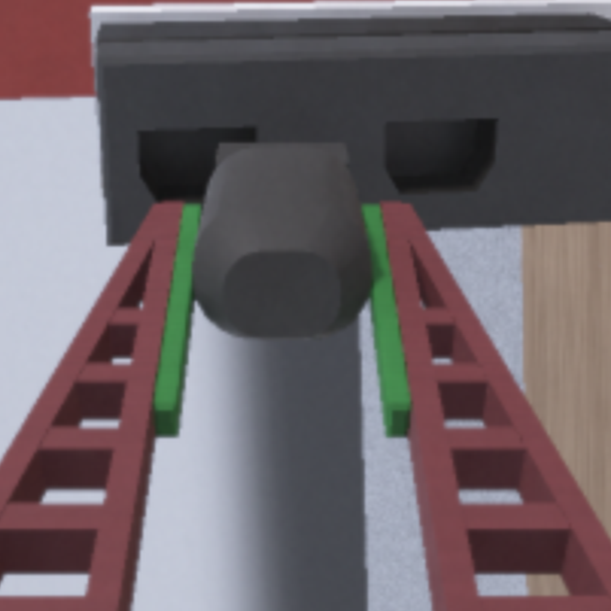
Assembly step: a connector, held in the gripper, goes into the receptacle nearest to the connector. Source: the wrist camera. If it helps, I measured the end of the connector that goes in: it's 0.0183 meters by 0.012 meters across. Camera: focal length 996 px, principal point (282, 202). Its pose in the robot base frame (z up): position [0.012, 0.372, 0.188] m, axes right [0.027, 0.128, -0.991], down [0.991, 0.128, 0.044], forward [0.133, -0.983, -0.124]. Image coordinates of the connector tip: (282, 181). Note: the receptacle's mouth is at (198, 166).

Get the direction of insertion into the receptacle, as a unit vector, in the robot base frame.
[-0.19, -0.98, 0.00]
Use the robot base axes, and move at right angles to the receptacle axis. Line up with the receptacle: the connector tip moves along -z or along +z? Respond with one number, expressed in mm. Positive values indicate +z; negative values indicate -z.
11.7
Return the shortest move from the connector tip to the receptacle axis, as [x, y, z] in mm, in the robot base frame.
[0.4, -0.1, 11.7]
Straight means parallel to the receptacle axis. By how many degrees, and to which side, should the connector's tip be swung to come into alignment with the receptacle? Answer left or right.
7 degrees, left
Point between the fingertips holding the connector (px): (282, 218)
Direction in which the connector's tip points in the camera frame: [0.00, -0.32, 0.95]
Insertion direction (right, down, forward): [-0.13, -0.31, 0.94]
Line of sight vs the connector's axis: 17°
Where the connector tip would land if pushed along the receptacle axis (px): (272, 161)
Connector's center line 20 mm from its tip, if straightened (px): (302, 227)
